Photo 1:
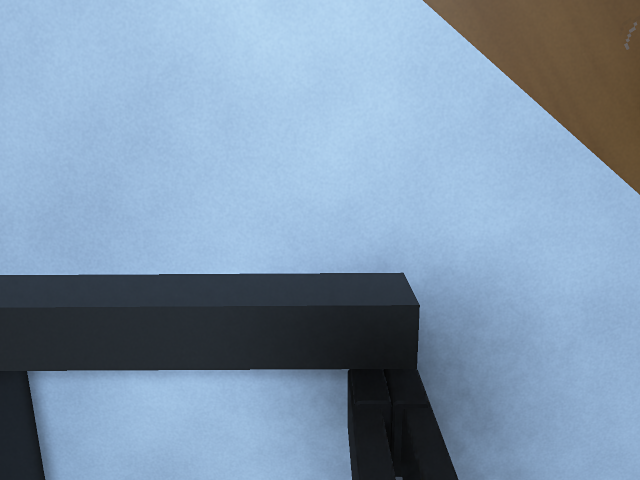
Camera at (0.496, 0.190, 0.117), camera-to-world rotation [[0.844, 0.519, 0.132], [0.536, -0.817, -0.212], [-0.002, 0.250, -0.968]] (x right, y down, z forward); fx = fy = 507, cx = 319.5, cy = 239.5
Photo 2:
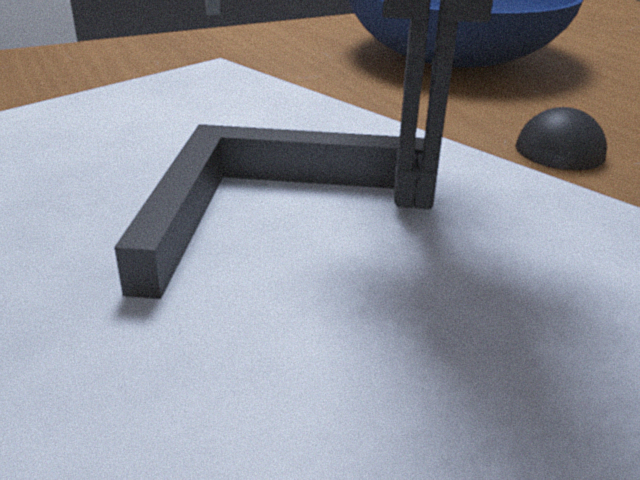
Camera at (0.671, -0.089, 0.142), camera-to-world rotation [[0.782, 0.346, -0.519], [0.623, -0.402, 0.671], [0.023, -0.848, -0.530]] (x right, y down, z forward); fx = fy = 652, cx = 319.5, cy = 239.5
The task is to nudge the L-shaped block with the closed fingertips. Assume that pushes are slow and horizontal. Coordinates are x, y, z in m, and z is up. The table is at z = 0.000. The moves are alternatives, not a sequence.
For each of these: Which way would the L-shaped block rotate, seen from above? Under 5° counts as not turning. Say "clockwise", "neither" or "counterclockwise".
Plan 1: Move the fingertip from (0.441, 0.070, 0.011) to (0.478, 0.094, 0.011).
neither
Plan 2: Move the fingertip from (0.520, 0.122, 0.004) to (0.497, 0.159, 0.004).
counterclockwise
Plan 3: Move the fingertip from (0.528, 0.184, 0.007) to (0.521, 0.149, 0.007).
clockwise
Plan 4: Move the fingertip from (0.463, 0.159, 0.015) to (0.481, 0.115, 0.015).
neither
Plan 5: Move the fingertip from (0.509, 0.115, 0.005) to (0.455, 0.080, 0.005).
neither
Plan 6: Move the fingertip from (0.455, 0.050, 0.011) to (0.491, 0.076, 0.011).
counterclockwise
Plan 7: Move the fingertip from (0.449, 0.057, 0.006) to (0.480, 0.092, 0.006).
neither
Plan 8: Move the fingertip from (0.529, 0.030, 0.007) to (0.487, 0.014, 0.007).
clockwise
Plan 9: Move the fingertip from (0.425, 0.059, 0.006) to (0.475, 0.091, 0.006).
neither
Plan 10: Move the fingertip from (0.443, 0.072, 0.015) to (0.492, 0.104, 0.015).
neither
